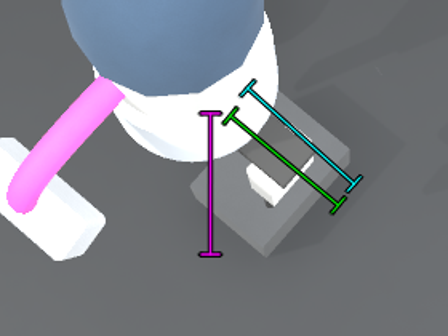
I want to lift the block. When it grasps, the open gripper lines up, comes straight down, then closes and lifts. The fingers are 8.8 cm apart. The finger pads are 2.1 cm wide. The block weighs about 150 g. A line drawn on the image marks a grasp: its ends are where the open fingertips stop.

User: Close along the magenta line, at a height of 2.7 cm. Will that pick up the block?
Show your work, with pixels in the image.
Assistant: Open fingertips: [210, 113] and [210, 254]
Way in: clear.
The fingers overlap it by 0.9 cm from their tips.
They meet a corner or a slope.
That's too steep for friction to hold.
Answer: No.
